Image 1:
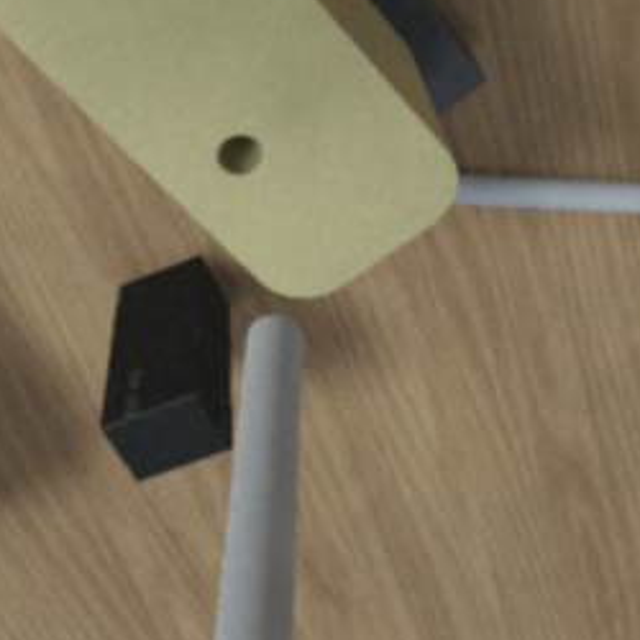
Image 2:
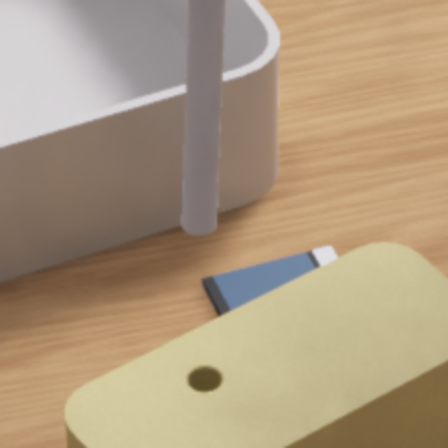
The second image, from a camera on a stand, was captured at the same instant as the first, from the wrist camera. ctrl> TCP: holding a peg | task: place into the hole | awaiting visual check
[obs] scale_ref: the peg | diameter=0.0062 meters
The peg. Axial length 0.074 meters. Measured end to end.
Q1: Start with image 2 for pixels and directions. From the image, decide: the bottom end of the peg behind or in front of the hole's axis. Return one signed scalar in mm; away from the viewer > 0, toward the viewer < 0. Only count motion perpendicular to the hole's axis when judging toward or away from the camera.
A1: -3.0

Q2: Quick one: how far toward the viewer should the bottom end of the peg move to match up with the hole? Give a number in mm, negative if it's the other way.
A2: -3.0

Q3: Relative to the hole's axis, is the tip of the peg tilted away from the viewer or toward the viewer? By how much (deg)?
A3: Toward, 5 deg

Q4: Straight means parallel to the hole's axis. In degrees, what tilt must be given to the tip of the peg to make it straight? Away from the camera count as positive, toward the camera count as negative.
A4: +5°
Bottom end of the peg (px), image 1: (275, 338)
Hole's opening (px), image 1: (240, 156)
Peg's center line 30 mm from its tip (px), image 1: (261, 543)
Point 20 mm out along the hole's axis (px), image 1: (244, 230)
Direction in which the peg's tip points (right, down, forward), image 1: [0.06, -0.45, 0.89]
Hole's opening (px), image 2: (204, 378)
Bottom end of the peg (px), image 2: (199, 224)
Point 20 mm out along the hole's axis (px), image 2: (202, 303)
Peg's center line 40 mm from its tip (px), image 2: (205, 34)
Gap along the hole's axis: 42.3 mm
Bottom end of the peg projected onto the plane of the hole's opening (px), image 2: (203, 389)
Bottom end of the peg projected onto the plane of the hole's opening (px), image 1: (261, 156)

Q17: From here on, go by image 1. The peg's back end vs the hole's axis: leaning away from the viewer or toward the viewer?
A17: Toward

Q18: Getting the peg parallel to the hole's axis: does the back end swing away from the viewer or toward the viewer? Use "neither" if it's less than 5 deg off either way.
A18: neither
